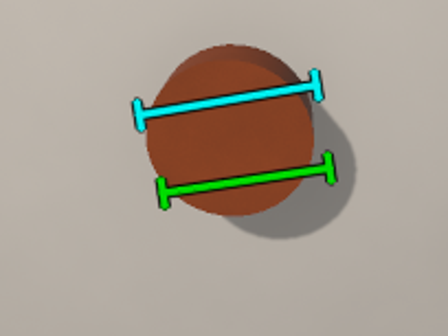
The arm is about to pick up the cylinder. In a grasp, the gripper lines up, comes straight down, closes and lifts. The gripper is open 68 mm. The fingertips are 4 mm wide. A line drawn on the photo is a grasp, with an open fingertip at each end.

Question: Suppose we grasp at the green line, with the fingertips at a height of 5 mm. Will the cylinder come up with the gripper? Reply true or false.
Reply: false
